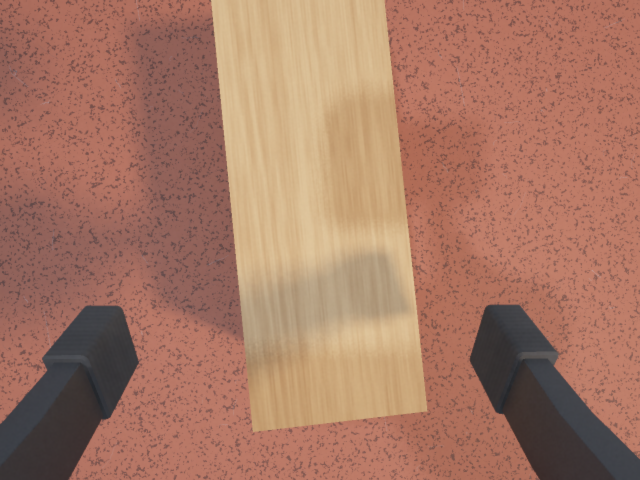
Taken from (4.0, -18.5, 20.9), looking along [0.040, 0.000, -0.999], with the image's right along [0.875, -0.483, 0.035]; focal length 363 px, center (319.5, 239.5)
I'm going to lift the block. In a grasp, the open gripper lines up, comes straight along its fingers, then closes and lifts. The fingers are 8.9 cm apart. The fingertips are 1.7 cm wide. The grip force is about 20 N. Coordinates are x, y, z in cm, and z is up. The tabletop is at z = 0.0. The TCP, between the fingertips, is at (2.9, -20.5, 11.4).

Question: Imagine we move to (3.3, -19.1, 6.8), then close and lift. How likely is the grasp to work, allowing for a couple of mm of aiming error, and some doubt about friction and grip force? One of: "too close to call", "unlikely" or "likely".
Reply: likely

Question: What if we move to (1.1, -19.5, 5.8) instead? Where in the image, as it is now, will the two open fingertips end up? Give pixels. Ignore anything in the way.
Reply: (146, 302) and (363, 301)
